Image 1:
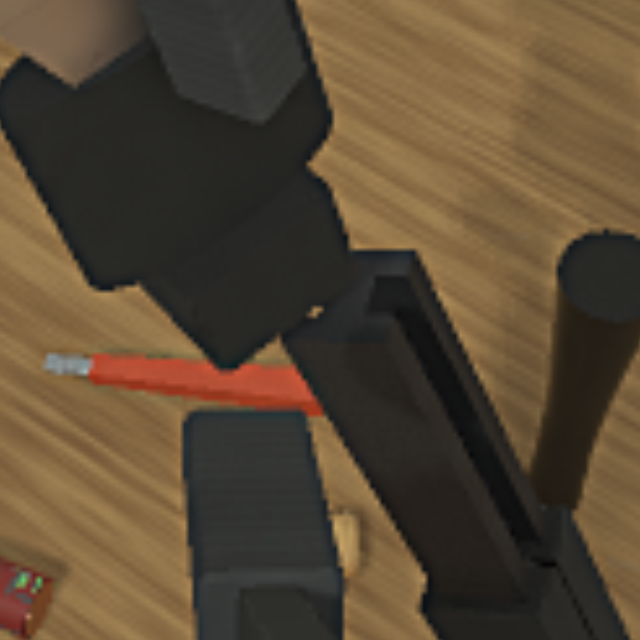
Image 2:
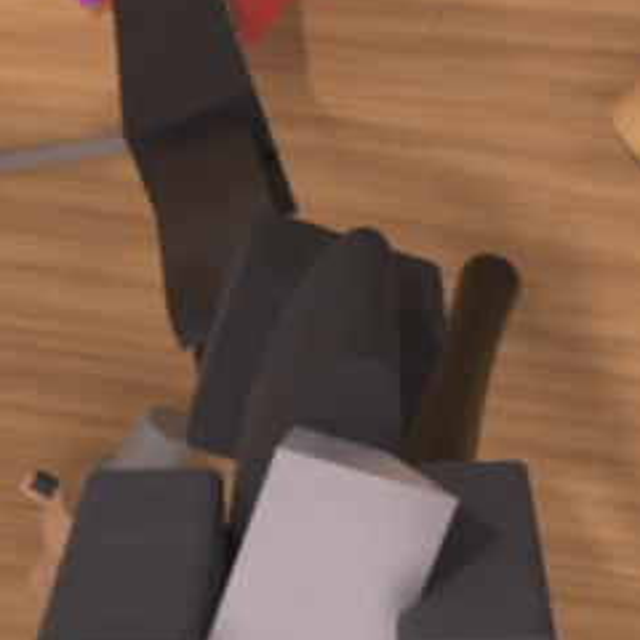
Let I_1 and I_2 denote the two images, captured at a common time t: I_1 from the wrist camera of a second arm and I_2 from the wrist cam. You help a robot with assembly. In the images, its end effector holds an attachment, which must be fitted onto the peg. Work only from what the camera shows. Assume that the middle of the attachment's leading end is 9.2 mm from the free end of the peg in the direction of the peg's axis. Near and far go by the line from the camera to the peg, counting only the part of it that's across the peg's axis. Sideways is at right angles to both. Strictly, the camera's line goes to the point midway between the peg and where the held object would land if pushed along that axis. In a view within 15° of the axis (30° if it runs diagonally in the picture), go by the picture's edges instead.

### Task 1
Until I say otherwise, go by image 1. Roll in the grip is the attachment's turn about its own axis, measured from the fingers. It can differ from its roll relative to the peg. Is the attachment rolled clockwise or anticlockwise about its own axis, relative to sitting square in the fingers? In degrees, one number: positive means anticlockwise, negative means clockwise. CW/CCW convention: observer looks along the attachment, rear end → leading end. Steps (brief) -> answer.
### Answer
Across its leading end, its midline runs from (177, 327) to (313, 225)
Square in the fingers, that would run from (197, 341) to (292, 213)
So it's rolled about 20° clockwise
So: -20

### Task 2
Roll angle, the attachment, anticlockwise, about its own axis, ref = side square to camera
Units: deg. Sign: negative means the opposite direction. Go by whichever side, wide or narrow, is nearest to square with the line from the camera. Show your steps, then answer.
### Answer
Across its leading end, its midline runs from (177, 327) to (313, 225)
Square to the camera, that would run from (167, 310) to (325, 241)
So it's rolled about 17° anticlockwise
So: 17

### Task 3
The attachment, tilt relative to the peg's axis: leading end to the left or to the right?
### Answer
Left

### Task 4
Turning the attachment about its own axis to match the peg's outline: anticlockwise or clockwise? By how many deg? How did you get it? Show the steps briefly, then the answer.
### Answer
Across its leading end, its midline runs from (177, 327) to (313, 225)
Matched to the peg, that would run from (220, 347) to (270, 208)
So it's rolled about 37° clockwise
So: 37° anticlockwise

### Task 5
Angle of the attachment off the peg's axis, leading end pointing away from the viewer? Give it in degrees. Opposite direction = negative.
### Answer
7

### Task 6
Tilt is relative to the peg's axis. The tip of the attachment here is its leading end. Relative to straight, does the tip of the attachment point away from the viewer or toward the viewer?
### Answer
away

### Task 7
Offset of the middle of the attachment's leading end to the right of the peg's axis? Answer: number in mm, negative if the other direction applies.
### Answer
-8.5
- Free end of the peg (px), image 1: (347, 294)
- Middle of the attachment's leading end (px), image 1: (246, 276)
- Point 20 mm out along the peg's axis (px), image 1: (282, 177)
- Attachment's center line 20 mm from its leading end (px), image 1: (194, 157)
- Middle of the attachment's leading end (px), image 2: (319, 322)
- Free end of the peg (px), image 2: (253, 352)
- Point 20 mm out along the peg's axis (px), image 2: (272, 439)
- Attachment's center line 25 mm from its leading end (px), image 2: (311, 444)
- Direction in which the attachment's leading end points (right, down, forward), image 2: [-0.07, -0.39, 0.92]
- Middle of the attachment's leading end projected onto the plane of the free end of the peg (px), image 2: (308, 287)
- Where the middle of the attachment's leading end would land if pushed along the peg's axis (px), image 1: (277, 326)

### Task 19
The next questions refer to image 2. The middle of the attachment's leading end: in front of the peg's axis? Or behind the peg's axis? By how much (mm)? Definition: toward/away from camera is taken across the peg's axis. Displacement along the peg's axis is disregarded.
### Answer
5.2 mm in front

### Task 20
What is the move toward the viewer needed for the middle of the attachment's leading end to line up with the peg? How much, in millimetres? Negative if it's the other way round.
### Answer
-5.2
